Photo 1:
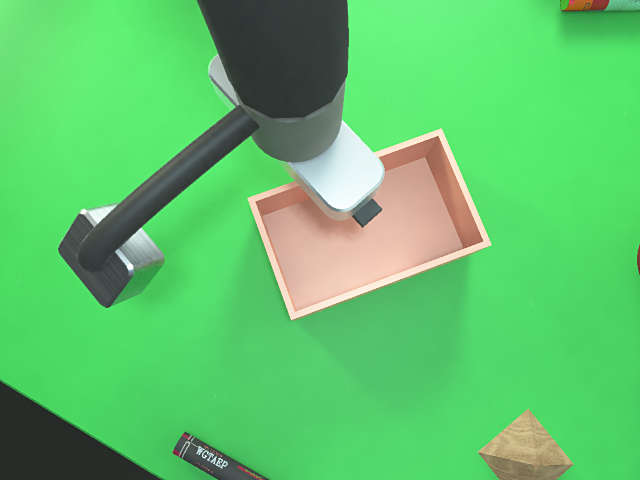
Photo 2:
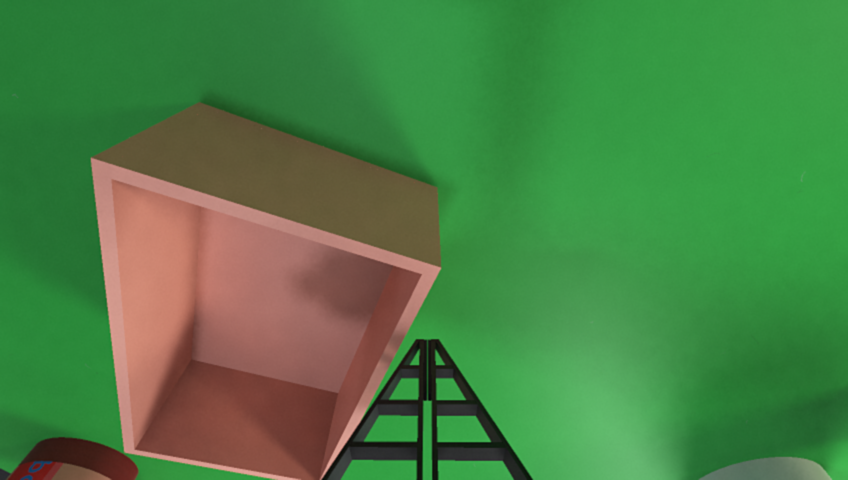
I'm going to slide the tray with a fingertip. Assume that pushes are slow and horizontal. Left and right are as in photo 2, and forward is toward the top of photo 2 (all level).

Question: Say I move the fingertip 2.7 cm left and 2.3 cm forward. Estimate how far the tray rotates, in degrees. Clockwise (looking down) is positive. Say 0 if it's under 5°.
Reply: -19

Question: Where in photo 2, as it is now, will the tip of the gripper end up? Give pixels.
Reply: (345, 295)

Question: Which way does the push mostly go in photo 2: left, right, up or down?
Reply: left

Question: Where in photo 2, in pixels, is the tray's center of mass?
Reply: (277, 315)

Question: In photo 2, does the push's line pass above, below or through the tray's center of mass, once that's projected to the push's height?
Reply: Above it

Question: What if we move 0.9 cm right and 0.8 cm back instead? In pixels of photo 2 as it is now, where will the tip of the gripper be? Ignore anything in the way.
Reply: (451, 358)

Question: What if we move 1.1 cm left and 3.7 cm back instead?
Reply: (400, 403)

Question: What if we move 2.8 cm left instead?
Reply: (348, 342)
